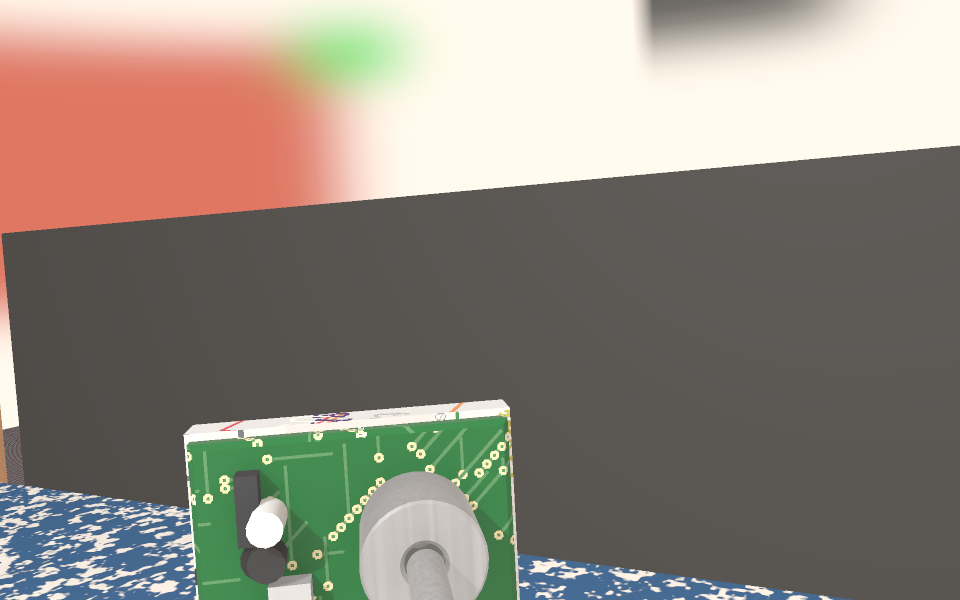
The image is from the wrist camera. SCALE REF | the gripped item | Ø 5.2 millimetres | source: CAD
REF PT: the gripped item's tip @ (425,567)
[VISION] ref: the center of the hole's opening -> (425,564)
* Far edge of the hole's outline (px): (429,584)
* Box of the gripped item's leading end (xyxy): [406, 548, 444, 586]
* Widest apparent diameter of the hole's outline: 42 px
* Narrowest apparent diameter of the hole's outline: 39 px
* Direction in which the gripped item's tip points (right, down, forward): [-0.15, -0.06, 0.99]
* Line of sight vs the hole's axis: 22 degrees
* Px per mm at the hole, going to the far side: 7.0
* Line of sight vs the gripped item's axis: 22 degrees
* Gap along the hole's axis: 1.3 mm
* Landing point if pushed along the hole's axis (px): (424,564)
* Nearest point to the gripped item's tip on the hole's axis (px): (425,568)

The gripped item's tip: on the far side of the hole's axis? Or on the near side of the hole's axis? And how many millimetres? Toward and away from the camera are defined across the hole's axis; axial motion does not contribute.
Near side, 0.1 mm
